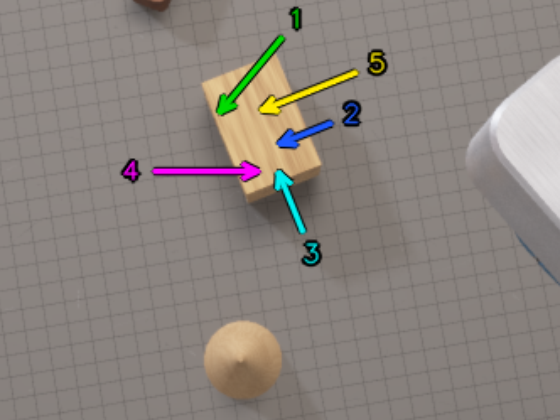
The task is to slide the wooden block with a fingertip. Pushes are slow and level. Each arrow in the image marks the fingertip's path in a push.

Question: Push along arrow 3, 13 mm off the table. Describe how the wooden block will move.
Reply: It slides along with almost no turn.
